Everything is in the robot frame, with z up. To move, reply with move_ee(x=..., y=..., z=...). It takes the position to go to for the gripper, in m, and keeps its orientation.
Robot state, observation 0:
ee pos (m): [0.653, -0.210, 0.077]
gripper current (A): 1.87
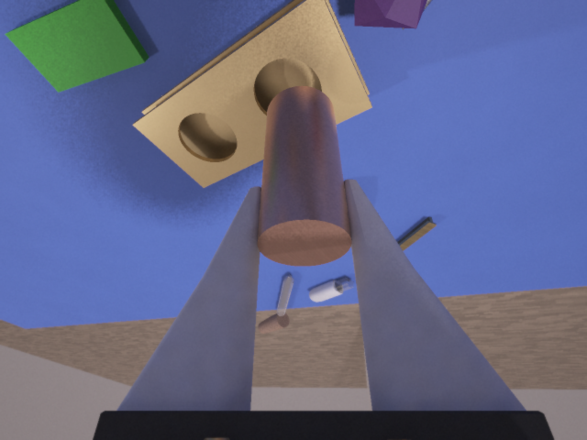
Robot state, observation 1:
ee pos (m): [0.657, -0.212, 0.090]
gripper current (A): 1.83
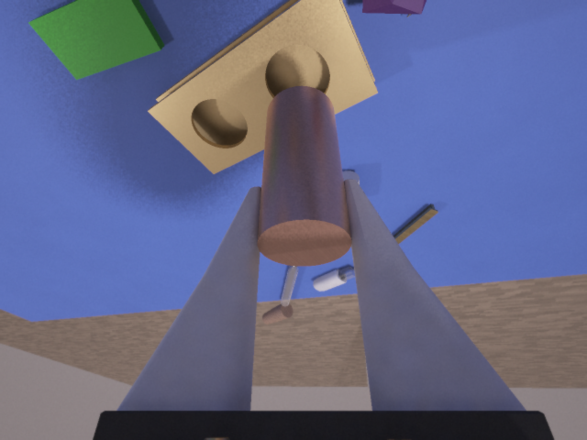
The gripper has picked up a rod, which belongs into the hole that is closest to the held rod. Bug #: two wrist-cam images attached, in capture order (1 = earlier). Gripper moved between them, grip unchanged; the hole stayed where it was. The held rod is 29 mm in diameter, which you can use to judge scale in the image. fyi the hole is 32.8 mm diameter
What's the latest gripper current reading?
1.83 A

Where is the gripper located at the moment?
[0.657, -0.212, 0.090]

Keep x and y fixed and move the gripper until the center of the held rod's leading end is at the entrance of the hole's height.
move_ee(x=0.657, y=-0.212, z=0.056)

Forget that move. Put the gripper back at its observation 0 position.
move_ee(x=0.653, y=-0.210, z=0.077)
